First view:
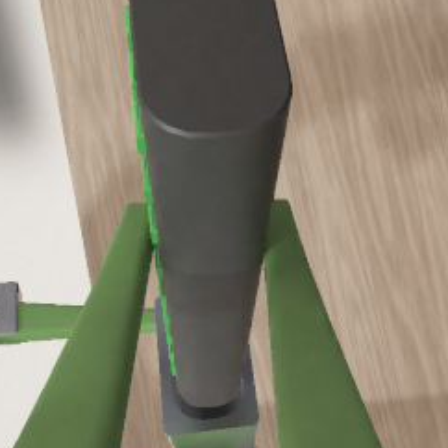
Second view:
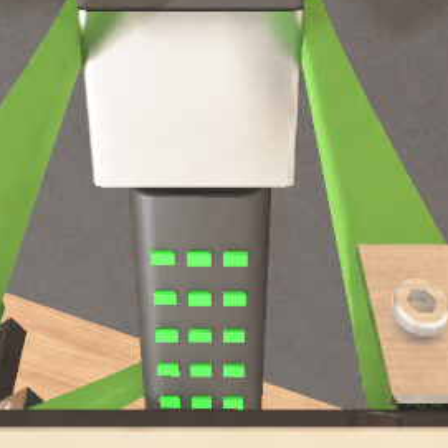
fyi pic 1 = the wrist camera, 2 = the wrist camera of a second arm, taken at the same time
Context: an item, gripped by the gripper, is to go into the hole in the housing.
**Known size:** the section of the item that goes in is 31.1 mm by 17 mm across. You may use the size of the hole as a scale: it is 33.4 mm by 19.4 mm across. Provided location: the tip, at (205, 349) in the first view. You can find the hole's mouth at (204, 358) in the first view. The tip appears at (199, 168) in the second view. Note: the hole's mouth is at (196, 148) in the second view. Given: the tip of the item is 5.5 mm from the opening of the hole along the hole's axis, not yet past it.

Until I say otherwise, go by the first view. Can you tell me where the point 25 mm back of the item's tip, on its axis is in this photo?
(205, 317)

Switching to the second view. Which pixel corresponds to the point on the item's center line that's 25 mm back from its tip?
(201, 254)

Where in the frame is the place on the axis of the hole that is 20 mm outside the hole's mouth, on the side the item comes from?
(197, 223)

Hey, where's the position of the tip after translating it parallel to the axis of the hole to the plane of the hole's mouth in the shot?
(199, 147)

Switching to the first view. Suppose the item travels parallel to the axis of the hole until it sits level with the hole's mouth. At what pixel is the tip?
(206, 355)

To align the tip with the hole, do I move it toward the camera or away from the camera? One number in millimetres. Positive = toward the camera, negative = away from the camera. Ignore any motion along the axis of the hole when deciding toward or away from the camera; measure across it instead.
0.6

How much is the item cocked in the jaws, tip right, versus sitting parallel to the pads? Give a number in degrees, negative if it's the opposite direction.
-3.2

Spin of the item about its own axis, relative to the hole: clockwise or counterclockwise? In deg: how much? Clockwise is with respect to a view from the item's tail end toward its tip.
0.8° counterclockwise

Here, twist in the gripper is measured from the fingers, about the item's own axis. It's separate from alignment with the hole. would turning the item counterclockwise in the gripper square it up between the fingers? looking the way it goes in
no

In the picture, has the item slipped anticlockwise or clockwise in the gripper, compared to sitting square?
anticlockwise

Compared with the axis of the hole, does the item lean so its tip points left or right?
Left
